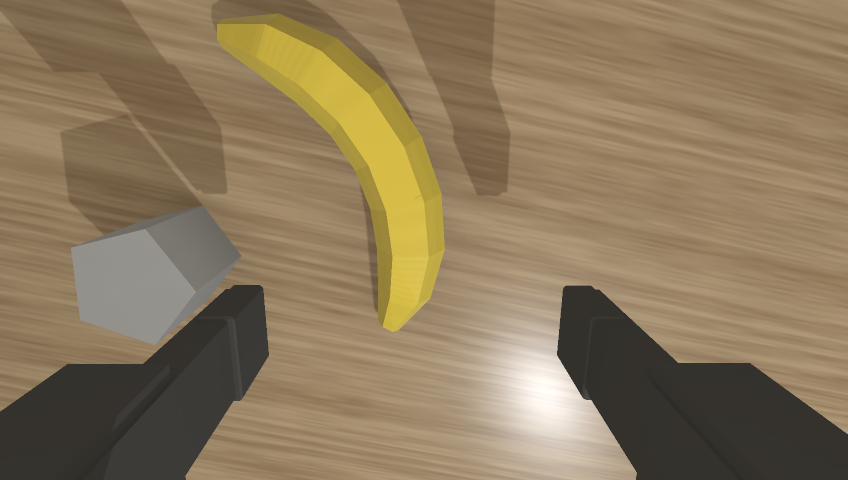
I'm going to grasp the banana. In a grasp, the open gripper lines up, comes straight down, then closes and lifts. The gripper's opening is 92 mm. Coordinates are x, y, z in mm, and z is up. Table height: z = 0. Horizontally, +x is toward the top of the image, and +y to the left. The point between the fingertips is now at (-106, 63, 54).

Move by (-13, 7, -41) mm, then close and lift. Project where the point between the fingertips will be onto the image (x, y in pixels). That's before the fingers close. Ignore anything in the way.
(396, 307)

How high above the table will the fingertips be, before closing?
12 mm

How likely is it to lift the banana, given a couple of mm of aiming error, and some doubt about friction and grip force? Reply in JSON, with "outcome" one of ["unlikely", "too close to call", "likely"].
{"outcome": "too close to call"}
